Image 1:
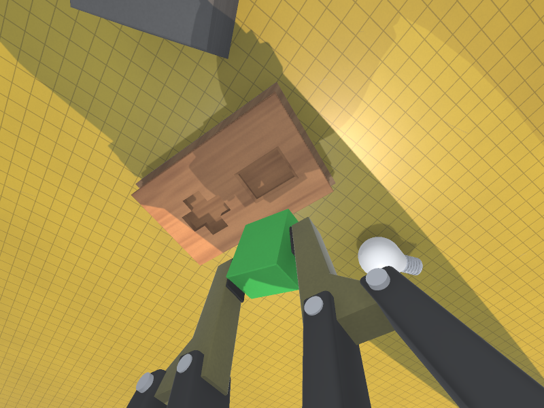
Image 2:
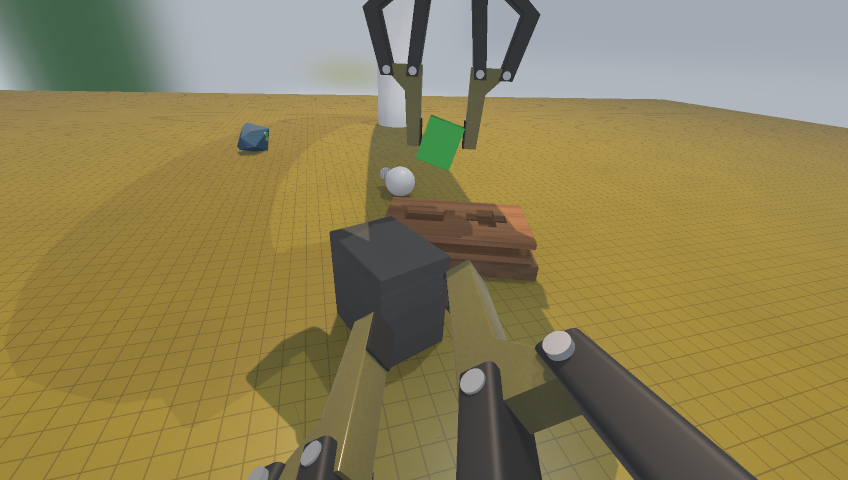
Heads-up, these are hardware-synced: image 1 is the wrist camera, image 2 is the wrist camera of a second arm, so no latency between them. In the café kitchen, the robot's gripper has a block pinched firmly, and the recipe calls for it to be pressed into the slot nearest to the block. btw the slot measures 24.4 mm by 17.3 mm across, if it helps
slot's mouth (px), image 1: (266, 176)
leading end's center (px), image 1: (276, 228)
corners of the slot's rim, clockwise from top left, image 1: (237, 175), (277, 150), (295, 177), (256, 200)
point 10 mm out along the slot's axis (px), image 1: (265, 183)
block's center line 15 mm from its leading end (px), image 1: (269, 255)
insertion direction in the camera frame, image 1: [0.01, -0.44, 0.90]
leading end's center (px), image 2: (432, 162)
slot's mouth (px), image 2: (424, 213)
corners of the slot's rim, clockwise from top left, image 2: (408, 207), (443, 209), (442, 220), (405, 217)
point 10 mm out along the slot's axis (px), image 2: (425, 199)
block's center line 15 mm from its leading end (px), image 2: (440, 140)
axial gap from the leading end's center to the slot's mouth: 31 mm
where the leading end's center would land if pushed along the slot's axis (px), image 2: (430, 206)
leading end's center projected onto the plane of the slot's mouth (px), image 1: (275, 198)

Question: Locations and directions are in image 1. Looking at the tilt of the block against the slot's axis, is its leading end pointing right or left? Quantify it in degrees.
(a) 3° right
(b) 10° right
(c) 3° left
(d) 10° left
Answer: b

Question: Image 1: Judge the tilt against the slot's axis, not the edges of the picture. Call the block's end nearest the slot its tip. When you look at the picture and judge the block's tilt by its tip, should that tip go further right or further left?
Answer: The tip should go further left.

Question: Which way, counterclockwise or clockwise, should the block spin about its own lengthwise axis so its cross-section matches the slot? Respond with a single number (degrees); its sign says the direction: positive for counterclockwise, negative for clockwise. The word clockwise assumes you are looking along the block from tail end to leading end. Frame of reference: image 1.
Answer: 0

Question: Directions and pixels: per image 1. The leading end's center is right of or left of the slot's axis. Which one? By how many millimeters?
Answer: 5 mm right

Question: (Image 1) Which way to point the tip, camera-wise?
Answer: Away from the camera.

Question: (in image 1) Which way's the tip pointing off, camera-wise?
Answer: Toward the camera.

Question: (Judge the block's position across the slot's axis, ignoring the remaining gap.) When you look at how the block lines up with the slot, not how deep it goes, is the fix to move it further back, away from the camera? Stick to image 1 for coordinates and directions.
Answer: No

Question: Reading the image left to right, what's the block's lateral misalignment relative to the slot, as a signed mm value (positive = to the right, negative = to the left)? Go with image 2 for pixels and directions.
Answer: +3 mm

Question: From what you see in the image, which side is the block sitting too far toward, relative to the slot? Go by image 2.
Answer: The right
